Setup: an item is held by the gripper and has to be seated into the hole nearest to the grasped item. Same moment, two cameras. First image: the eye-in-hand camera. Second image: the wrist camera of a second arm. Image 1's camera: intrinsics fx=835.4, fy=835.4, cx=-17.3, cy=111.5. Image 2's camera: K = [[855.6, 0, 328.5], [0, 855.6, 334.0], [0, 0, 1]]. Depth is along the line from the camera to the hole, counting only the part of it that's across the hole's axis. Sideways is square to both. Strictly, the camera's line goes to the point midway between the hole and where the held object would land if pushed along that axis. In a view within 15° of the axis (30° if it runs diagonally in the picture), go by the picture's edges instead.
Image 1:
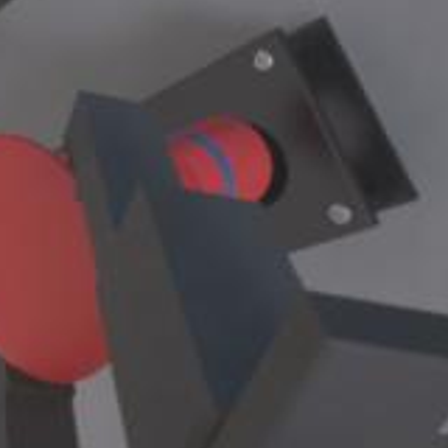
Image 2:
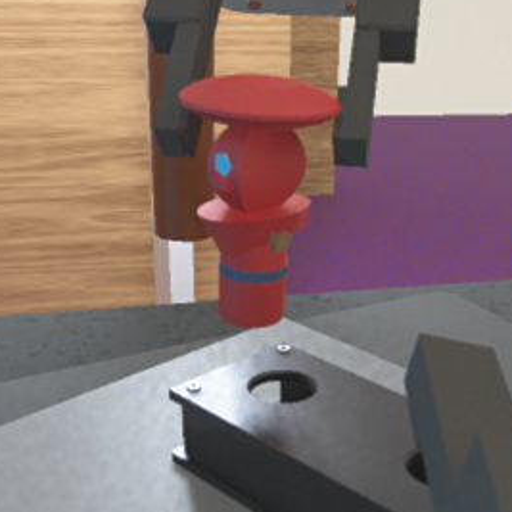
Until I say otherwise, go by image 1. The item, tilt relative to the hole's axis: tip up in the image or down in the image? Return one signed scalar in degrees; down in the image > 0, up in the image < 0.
-1.3

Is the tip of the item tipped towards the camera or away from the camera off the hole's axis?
Towards

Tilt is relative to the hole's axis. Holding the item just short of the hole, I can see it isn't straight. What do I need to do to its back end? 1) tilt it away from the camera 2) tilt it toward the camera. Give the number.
2

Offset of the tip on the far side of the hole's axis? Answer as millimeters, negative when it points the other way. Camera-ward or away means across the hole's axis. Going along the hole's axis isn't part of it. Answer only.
-12

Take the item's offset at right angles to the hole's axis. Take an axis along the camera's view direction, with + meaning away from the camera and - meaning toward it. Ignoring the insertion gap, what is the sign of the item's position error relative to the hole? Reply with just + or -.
-
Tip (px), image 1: [231, 160]
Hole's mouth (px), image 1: [245, 165]
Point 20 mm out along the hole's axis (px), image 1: [201, 185]
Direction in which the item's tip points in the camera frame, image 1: [0.74, -0.23, 0.63]
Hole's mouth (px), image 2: [282, 386]
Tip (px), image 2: [251, 315]
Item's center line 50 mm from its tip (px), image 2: [258, 157]
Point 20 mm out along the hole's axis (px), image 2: [283, 328]
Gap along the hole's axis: 22 mm
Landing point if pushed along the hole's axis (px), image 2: [251, 376]
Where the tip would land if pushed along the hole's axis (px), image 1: [279, 139]
